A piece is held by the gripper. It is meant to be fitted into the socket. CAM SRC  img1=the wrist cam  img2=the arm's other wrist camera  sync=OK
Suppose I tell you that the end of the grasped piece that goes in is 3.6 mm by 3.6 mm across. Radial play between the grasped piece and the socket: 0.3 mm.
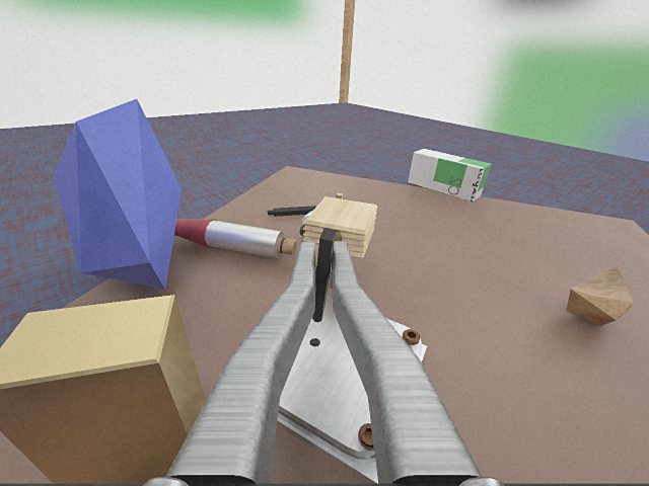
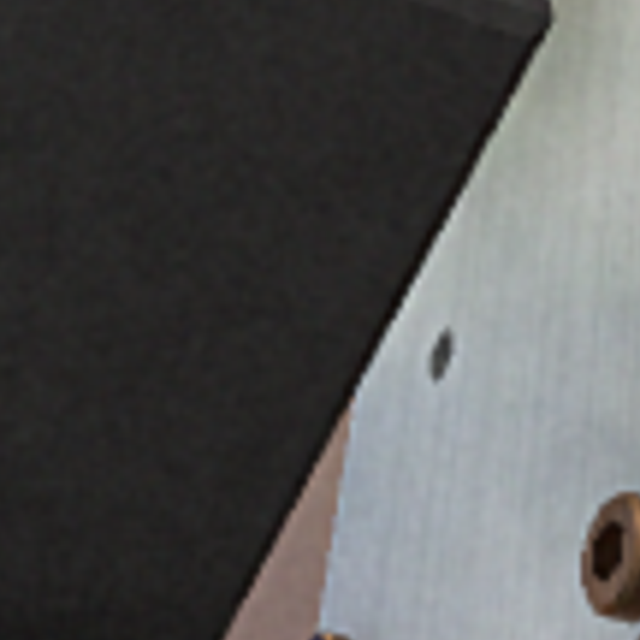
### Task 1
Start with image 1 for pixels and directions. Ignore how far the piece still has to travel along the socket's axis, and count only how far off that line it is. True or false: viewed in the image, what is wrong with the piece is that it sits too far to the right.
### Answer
True

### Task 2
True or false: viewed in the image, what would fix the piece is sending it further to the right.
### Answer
False

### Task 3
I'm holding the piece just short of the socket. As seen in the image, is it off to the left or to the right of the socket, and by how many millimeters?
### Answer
To the right, 1 mm

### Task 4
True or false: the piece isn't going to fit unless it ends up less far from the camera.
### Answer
True

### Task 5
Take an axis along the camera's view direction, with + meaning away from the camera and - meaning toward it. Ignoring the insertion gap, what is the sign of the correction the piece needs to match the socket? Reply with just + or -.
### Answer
-

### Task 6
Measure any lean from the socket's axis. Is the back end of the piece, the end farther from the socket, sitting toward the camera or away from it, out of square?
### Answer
Toward the camera

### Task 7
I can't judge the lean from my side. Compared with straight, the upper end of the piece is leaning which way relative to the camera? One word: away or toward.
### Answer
toward

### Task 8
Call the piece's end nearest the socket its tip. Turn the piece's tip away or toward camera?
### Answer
toward

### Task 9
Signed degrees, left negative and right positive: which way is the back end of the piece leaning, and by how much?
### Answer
+4°

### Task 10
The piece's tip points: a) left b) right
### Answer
a
